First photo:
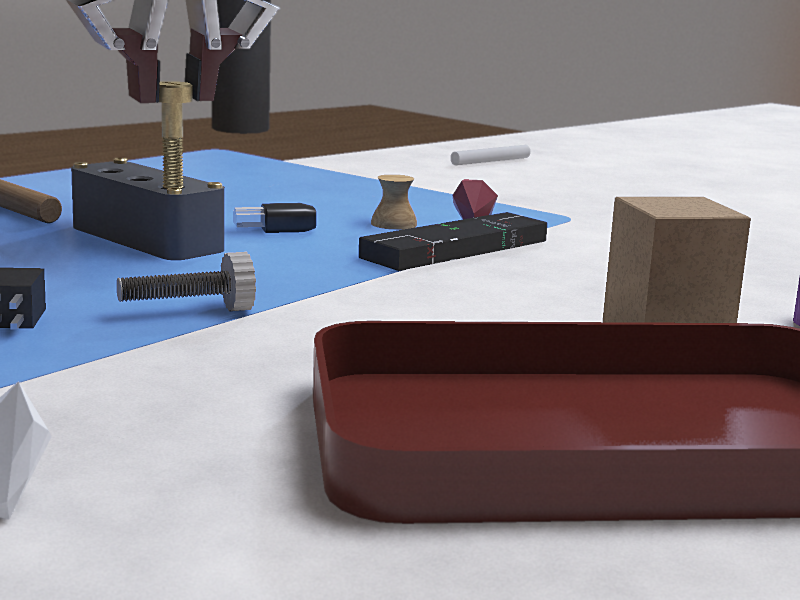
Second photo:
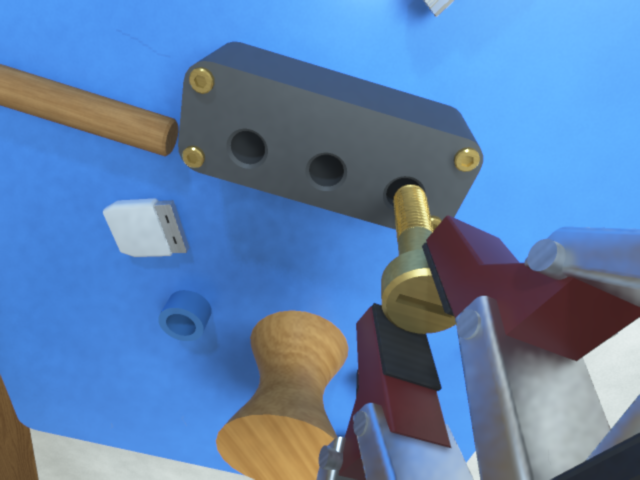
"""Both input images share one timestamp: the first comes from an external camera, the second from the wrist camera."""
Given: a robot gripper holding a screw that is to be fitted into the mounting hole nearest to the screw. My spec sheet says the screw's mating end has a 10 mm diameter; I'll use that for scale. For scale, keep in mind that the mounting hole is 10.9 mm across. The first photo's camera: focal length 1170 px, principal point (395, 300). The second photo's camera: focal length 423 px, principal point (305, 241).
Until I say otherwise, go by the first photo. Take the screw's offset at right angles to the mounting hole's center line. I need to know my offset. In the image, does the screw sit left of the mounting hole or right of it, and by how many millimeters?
Right of it, 0.9 mm

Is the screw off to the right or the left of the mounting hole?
It's off to the right.

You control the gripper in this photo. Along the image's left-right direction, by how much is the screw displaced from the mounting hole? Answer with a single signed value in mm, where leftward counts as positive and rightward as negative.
-0.9 mm

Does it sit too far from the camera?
No.

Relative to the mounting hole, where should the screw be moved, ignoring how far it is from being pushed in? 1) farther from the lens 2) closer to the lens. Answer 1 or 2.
1
